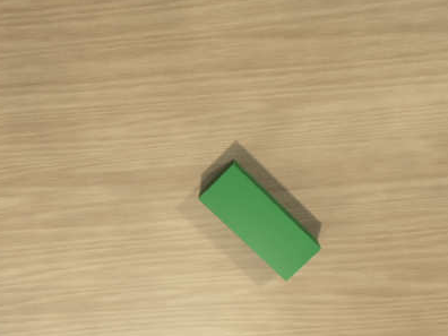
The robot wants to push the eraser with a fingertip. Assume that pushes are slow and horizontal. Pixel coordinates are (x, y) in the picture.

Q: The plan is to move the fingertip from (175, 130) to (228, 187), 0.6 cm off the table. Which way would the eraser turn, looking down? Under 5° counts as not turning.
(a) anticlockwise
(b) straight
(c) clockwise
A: b
